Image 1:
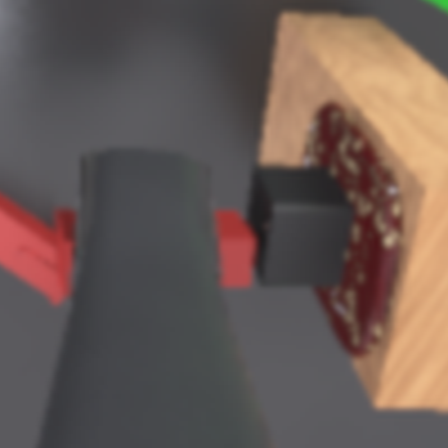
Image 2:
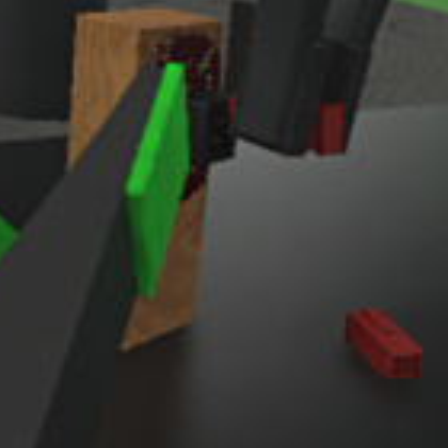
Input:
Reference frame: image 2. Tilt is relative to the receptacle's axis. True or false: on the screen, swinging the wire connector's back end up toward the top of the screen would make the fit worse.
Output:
True

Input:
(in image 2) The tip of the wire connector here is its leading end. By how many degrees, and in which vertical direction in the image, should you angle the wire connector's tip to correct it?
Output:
5.0° up

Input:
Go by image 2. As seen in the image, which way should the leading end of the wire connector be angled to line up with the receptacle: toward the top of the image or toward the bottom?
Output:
top

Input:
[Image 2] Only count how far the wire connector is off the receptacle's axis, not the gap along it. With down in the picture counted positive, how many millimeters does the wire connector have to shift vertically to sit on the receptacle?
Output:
5.0 mm

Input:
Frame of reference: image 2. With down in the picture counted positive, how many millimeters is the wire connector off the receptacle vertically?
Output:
-5.0 mm

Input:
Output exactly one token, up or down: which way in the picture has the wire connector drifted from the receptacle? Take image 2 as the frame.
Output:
up

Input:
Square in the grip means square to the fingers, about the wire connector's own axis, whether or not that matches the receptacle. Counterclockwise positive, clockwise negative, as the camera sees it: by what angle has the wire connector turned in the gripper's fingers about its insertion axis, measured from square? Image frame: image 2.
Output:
8.6°
